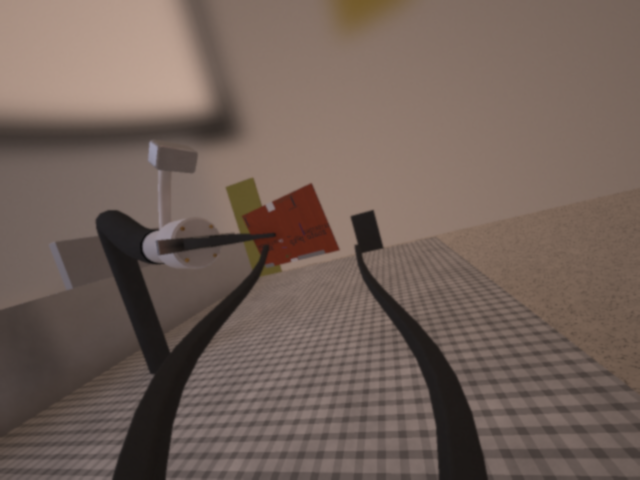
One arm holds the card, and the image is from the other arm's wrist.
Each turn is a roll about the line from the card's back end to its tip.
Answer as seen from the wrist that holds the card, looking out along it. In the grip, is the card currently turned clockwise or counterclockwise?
clockwise
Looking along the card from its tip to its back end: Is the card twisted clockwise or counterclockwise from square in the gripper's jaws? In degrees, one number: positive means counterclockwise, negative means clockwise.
15
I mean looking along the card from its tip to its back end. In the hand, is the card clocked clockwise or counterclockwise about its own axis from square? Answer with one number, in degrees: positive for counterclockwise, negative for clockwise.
15
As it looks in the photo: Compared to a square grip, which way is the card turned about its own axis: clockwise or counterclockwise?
counterclockwise
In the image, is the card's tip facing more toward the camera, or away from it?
toward
